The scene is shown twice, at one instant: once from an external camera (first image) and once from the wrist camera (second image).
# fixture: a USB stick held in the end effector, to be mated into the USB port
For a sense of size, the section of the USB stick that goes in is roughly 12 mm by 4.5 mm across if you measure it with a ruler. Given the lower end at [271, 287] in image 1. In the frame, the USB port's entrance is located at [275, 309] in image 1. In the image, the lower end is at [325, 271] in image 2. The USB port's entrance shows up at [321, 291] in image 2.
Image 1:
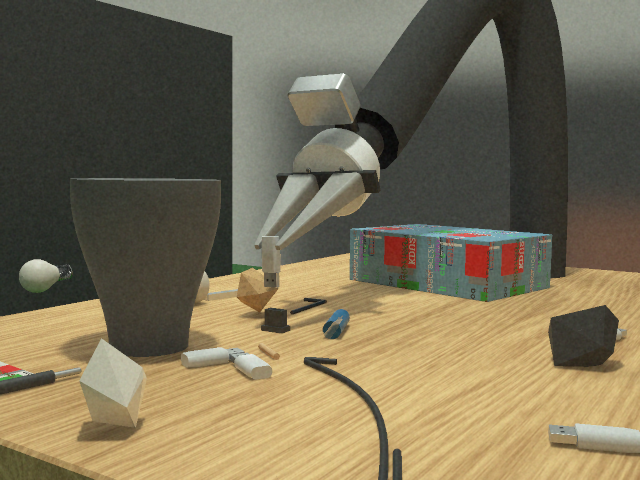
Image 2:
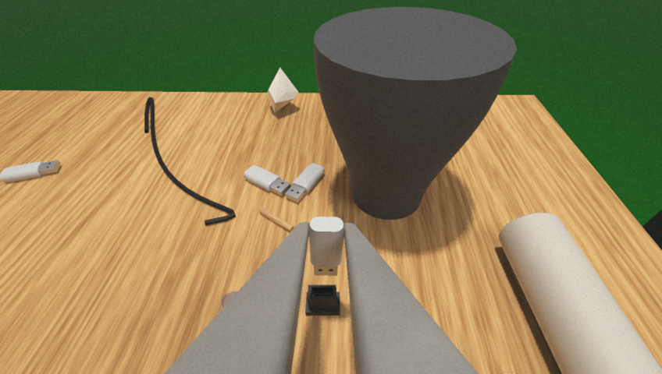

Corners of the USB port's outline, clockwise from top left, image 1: [267, 309], [271, 308], [284, 309], [280, 310]
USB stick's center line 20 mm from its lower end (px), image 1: [271, 262]
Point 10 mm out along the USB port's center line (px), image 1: [276, 297]
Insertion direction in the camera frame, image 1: [-0.01, 1.00, 0.10]
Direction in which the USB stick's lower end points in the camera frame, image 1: [0.02, 1.00, 0.08]
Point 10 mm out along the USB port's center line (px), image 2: [321, 283]
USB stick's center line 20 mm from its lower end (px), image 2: [326, 250]
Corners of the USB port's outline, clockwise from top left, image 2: [310, 287], [333, 287], [333, 296], [310, 296]
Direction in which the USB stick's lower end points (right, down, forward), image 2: [-0.02, 0.71, 0.71]
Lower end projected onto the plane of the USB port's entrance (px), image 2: [326, 288]
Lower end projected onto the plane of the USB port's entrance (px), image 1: [271, 309]
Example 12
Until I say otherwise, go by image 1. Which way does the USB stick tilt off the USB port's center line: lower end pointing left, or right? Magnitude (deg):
2° right
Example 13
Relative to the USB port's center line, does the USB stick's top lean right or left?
Left
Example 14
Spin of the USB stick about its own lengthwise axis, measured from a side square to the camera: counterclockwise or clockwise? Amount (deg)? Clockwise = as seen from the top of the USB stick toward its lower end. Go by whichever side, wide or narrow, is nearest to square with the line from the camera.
Unclear from this view: somewhere between 47° clockwise and 16° clockwise. I'd look again from closer, or from another side.
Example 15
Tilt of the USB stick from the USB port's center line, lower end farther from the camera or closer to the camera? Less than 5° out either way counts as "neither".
neither
